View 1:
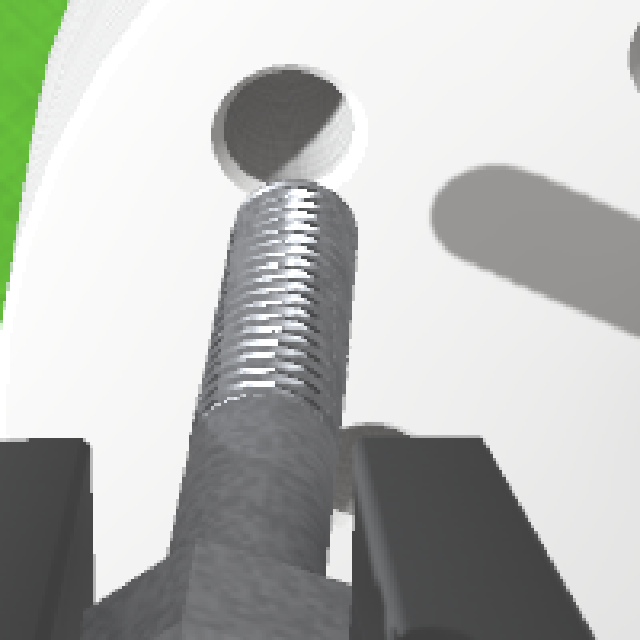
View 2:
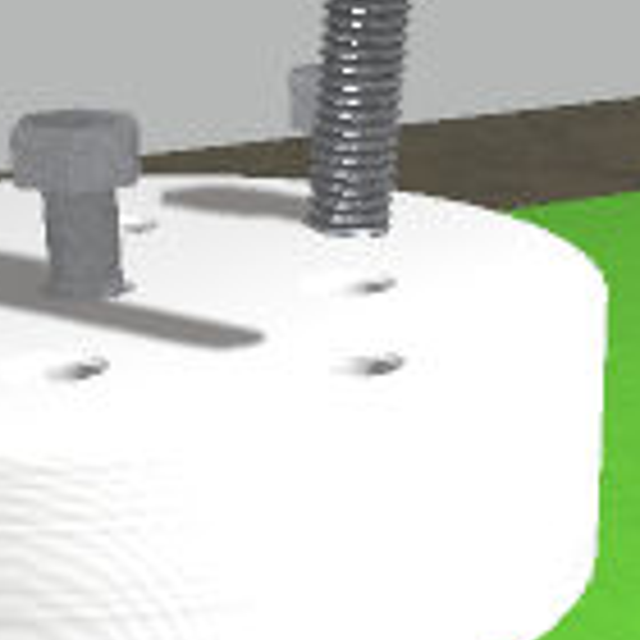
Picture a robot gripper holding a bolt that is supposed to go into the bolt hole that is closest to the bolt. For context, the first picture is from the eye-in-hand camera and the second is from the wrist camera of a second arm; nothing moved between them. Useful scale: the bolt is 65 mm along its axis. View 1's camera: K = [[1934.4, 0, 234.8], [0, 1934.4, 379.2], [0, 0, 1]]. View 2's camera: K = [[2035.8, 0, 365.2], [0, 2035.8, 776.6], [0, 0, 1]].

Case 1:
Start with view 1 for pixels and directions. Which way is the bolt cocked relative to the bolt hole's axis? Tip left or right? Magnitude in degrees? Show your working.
Tip at (296, 231)
50 mm back along its center line: (242, 595)
If it were straight, that would be at (320, 594)
The difference has a component of 78.1 px left
At about 14.06 px/mm, that's 78.1 / 14.06 = 5.6 mm
Its back end leans asin(5.6 / 50) = 6° that way, so its tip points right
=> right, 6°
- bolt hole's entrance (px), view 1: (289, 135)
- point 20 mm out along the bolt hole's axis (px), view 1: (296, 239)
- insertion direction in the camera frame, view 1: [-0.01, -0.58, 0.82]
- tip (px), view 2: (347, 228)
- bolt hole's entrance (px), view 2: (349, 361)
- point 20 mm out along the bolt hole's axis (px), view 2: (347, 217)
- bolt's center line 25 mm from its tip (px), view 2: (364, 36)
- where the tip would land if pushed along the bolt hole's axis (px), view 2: (349, 361)
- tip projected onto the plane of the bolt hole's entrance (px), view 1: (289, 136)

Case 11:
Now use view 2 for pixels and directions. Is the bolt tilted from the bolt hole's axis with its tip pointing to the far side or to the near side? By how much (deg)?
far side, 1°

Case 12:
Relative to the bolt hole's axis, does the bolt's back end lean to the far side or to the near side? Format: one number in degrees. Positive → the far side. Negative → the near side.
-1

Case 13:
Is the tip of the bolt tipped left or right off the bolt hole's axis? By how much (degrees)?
left, 6°
